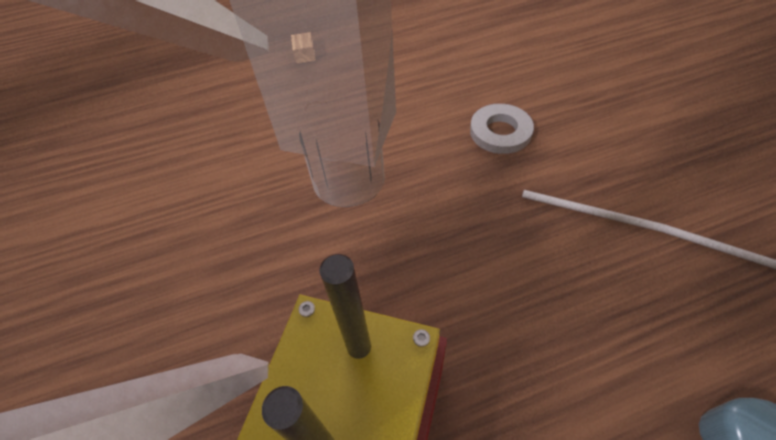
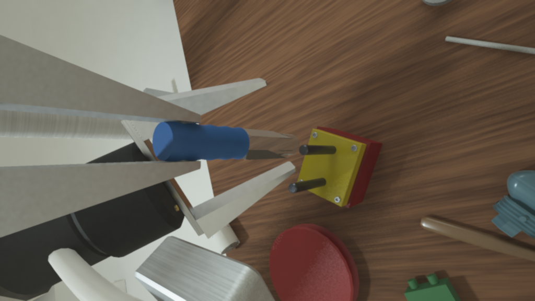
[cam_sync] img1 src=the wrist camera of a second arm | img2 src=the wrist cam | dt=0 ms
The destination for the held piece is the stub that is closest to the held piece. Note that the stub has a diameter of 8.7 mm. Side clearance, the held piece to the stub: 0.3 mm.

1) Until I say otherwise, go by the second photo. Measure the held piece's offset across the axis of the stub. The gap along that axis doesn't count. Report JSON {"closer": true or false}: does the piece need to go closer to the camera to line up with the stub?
{"closer": false}
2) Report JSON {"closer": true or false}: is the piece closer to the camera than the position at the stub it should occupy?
{"closer": true}
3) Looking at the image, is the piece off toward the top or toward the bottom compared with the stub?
It's off toward the top of the image.
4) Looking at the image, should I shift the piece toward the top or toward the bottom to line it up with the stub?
Shift it toward the bottom of the image.
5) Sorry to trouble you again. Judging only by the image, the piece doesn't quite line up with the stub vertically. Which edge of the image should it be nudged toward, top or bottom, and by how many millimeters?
Bottom, 4.1 mm
